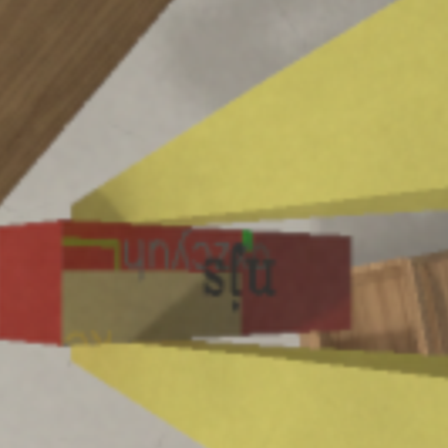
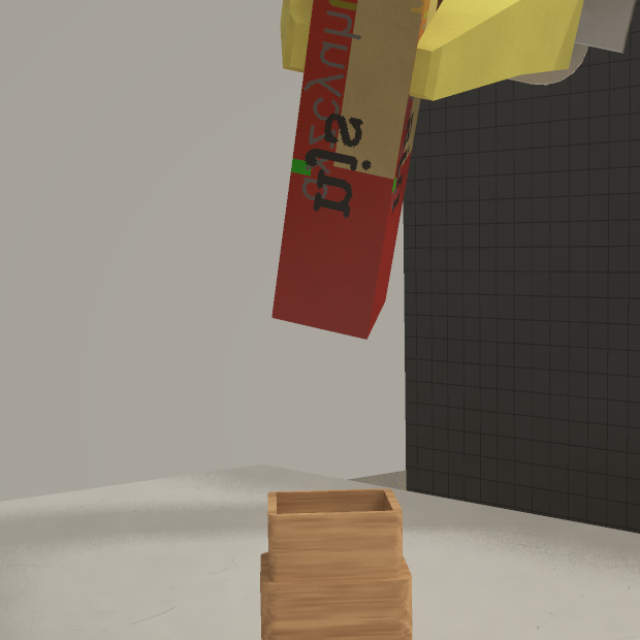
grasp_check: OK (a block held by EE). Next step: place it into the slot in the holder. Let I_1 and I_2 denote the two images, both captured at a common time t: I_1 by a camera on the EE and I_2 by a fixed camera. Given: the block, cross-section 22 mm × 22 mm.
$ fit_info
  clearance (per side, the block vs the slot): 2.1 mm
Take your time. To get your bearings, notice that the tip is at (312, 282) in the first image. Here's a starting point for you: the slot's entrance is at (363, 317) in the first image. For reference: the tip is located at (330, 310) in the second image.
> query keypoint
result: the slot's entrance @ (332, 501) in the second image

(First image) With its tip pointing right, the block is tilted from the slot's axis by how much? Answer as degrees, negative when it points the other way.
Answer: 22
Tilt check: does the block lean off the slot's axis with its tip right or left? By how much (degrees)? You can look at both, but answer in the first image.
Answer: right, 22°
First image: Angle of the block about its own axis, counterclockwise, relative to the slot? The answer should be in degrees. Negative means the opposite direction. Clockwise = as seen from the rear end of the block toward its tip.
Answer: -14
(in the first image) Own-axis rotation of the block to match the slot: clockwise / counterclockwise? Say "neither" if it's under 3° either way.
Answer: counterclockwise
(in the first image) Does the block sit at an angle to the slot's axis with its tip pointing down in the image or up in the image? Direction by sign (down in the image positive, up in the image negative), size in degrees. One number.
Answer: -9
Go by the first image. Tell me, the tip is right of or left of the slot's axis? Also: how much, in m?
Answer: left, 0.0018 m
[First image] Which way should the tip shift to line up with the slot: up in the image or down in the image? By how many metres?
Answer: up, 0.0002 m
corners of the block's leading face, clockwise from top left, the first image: (276, 239), (351, 235), (351, 330), (276, 326)
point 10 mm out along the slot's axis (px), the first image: (354, 310)
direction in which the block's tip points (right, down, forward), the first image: [0.80, 0.00, 0.60]
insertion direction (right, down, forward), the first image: [0.52, 0.23, 0.82]
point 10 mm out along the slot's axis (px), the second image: (331, 459)
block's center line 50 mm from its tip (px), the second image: (362, 98)
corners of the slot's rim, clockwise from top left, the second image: (276, 493), (383, 490), (393, 510), (276, 513)
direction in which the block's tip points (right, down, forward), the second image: [-0.17, 0.87, 0.47]
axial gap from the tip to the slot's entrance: 0.0449 m
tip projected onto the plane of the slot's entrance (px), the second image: (333, 502)
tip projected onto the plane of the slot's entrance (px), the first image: (356, 318)
